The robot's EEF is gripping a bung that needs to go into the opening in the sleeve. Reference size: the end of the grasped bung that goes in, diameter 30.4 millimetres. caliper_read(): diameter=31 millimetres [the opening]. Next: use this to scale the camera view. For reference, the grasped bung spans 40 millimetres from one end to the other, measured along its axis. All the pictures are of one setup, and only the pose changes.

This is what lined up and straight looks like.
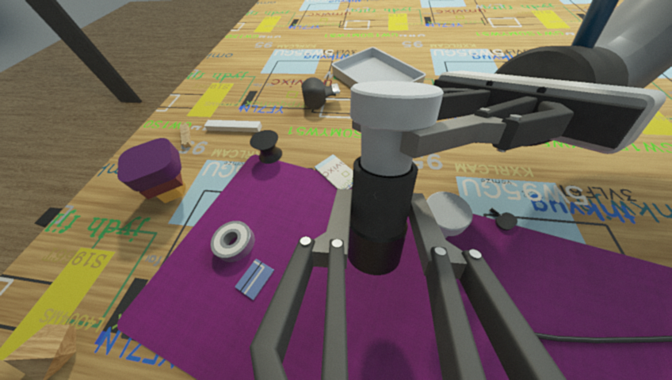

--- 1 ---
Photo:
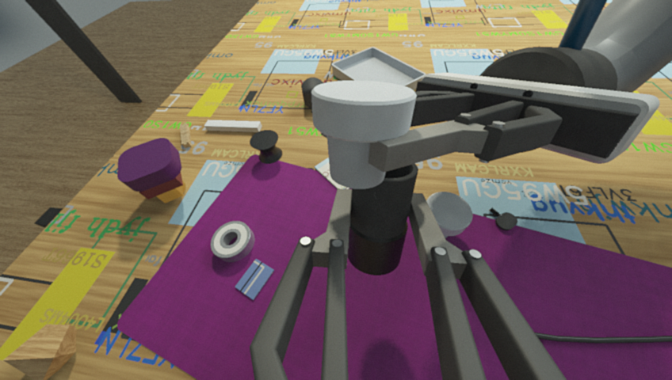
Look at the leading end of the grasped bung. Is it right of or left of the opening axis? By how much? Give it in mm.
left, 14.6 mm
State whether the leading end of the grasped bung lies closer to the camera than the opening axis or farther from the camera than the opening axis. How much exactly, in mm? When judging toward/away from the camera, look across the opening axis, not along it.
closer, 17.5 mm
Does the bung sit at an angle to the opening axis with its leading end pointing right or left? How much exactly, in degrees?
left, 1°
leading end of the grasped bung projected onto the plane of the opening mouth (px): (356,177)

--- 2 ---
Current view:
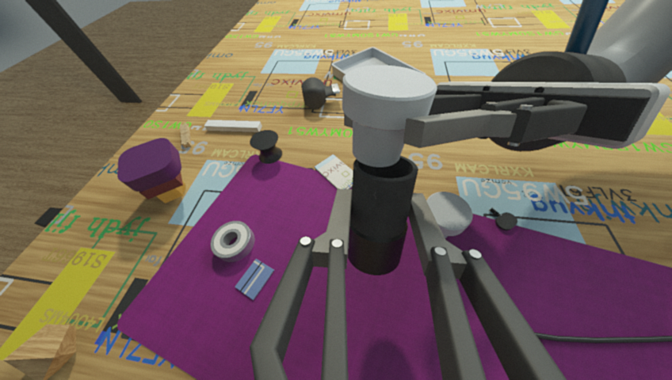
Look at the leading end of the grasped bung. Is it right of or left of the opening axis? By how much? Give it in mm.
left, 6.1 mm
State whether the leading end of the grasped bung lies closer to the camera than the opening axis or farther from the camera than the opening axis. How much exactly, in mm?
farther, 5.1 mm
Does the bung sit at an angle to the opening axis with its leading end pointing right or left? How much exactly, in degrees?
left, 4°
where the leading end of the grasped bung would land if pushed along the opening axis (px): (375,160)
